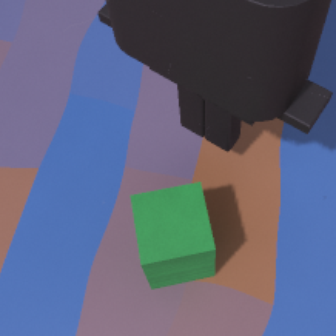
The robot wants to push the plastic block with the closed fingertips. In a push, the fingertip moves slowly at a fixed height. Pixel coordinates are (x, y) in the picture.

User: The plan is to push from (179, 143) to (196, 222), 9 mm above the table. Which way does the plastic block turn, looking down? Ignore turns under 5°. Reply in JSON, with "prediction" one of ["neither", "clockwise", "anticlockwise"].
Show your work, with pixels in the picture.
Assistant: In the picture, it goes mostly down.
The center of mass is at (175, 238). Projected to the push's height, it's at (176, 246).
The push's line passes right of the center of mass.
Pushing down, right of the center of mass, turns it clockwise.
Answer: {"prediction": "clockwise"}
